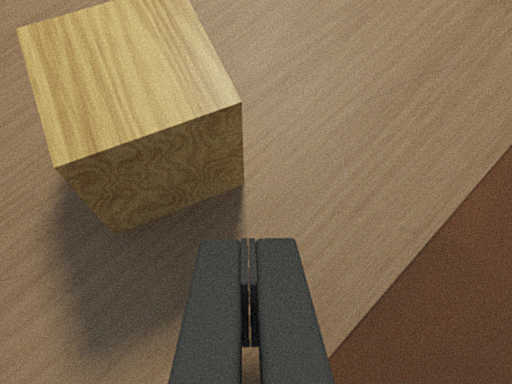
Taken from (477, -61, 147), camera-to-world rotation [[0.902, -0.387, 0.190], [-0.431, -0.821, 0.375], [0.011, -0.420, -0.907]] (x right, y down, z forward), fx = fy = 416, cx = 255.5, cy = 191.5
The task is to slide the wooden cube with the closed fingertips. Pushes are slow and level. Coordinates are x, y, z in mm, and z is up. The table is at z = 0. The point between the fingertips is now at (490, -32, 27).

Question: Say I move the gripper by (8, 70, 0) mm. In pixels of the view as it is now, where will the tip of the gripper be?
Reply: (186, 85)

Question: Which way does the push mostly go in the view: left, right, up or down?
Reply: up

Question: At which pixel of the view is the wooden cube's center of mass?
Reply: (144, 116)

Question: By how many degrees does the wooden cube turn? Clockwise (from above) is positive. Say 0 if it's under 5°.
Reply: -30

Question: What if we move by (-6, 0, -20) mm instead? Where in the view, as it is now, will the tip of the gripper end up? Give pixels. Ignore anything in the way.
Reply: (232, 289)

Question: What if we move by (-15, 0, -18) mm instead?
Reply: (208, 298)

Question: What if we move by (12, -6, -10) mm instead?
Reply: (290, 273)

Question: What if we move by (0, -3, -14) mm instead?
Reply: (252, 285)

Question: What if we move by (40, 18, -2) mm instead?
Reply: (333, 169)

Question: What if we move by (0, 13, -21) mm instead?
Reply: (233, 248)
